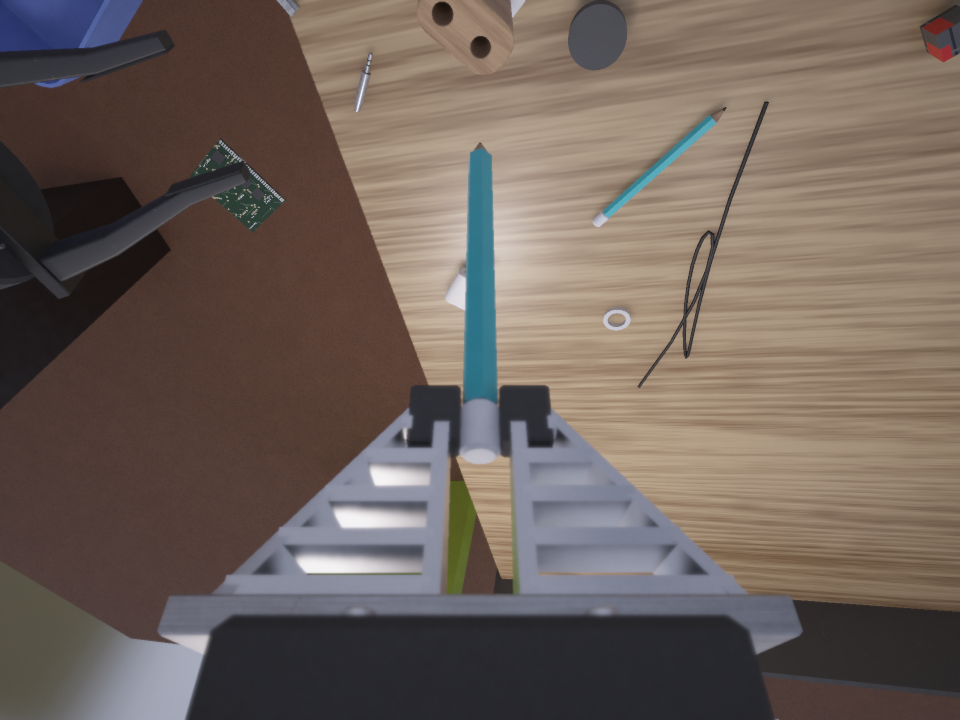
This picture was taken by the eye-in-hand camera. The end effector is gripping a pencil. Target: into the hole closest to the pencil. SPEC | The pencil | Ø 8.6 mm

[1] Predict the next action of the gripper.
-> It's lined up and straight, so slide it straight in.

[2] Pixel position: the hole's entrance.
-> (480, 47)

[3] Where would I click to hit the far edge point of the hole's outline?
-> (480, 58)

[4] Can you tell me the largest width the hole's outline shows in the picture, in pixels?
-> 22 px

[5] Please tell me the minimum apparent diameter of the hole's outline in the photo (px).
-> 20 px

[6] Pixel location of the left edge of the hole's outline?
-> (470, 47)

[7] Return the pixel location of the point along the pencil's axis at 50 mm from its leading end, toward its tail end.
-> (480, 232)

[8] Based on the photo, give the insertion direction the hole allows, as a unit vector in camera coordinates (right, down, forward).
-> [0.00, -0.78, 0.62]

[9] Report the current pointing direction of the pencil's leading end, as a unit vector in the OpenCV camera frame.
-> [0.00, -0.78, 0.62]

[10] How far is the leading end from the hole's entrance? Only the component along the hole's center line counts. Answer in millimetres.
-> 82 mm

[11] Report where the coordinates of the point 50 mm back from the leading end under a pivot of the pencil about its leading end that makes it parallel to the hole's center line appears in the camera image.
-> (480, 232)

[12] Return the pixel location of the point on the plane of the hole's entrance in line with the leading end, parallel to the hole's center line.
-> (480, 47)

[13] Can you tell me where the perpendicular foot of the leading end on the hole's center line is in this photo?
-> (480, 143)

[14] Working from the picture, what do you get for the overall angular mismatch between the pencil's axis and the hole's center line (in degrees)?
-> 0 degrees
